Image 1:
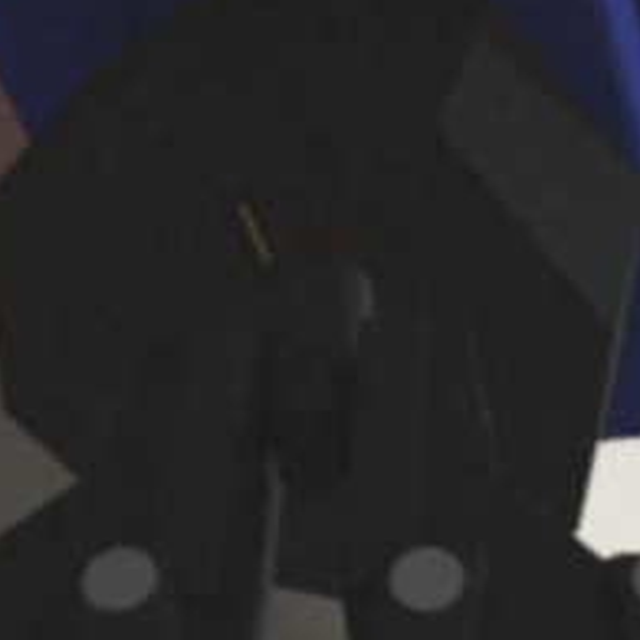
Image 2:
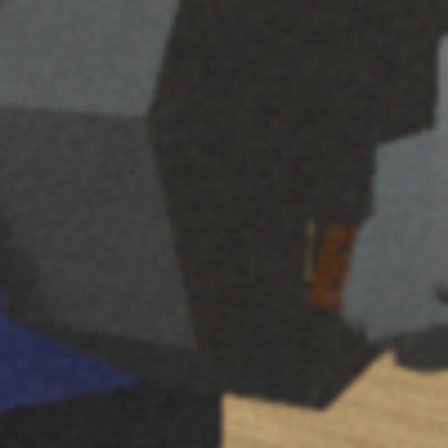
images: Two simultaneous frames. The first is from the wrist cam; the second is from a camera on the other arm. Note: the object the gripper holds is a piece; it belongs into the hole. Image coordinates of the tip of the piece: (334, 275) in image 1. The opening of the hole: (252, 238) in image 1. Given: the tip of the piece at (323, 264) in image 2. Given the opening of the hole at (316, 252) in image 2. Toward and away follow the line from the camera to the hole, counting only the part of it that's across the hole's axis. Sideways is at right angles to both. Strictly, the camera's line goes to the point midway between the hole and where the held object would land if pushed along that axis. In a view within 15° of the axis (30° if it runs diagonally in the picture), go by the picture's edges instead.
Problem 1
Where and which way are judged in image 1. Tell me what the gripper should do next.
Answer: Swing the piece's rear end 8° left and 9° to the far side, pivoting on its leading end. Turn it 17° counterclockwise, as seen from its rear end. Shift the piece 8 mm left and 7 mm to the far side. Then push it straight in.
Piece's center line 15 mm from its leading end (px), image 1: (319, 374)
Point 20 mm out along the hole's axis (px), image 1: (177, 370)
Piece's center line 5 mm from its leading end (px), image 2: (359, 271)
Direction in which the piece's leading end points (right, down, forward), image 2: [-0.63, -0.08, 0.77]
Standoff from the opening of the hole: 8 mm
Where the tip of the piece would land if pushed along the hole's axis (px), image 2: (259, 256)
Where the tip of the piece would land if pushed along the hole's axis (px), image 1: (358, 225)
